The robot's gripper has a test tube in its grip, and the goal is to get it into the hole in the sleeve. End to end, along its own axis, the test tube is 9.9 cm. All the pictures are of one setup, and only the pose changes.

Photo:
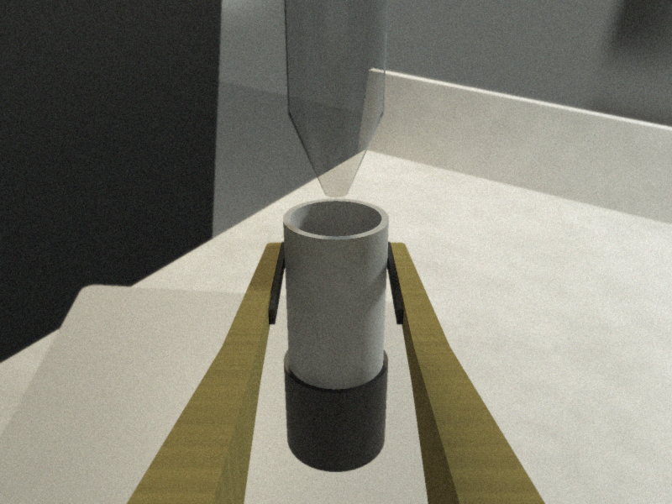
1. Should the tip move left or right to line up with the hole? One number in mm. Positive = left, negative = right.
0

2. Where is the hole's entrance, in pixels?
(335, 217)

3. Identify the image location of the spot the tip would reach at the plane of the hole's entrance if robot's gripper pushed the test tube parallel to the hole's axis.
(335, 217)

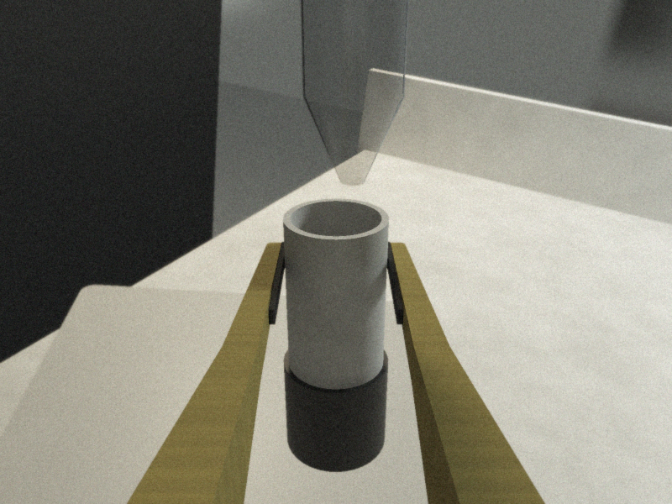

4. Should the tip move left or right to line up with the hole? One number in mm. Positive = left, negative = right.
4

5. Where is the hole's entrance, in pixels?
(335, 217)

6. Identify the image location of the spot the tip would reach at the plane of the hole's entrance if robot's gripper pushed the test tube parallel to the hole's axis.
(351, 226)

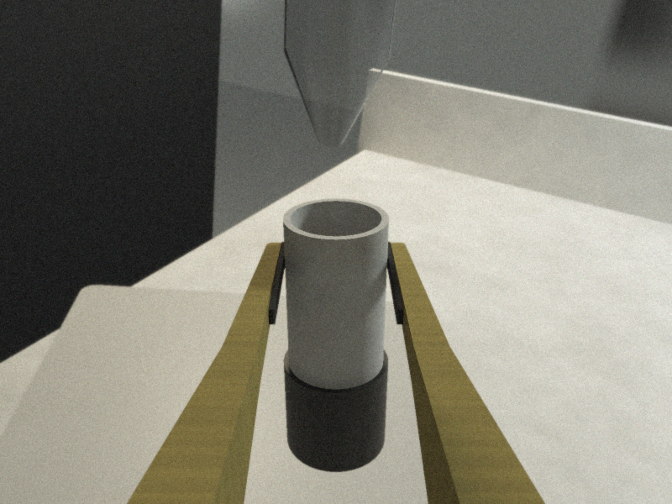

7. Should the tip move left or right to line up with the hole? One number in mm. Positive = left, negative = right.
-1

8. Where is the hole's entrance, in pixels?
(335, 217)

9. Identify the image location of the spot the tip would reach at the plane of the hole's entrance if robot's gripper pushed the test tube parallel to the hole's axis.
(330, 226)

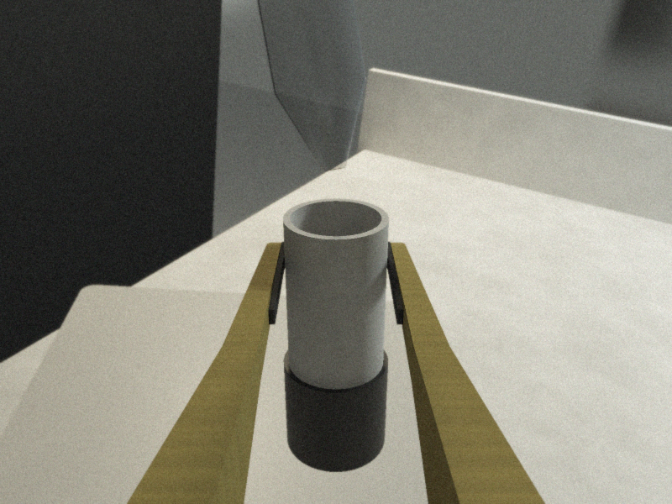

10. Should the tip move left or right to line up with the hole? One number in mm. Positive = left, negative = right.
0

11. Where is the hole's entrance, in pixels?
(335, 217)

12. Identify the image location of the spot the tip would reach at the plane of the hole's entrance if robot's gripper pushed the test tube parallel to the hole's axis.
(334, 214)

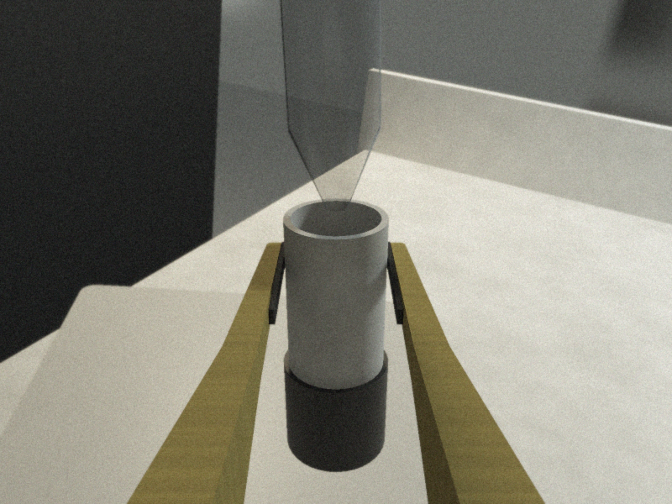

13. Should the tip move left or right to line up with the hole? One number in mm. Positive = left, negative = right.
0

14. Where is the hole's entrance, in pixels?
(335, 217)

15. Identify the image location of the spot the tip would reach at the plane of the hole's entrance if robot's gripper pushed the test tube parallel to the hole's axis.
(336, 214)

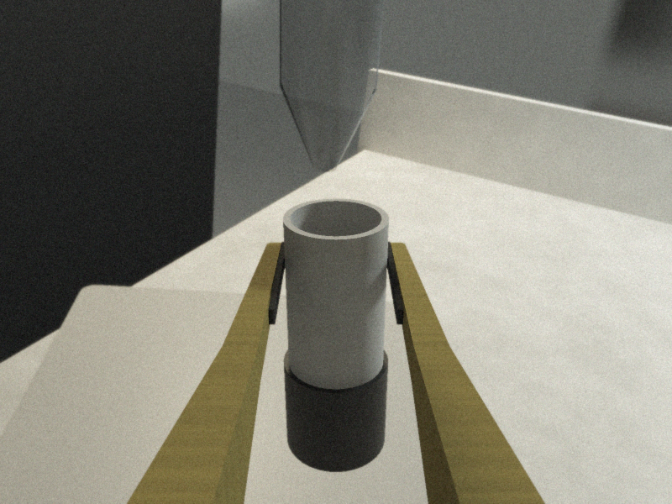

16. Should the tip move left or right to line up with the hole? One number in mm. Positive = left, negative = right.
-3

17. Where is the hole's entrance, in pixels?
(335, 217)

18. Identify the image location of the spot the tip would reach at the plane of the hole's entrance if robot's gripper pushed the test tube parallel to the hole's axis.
(325, 214)
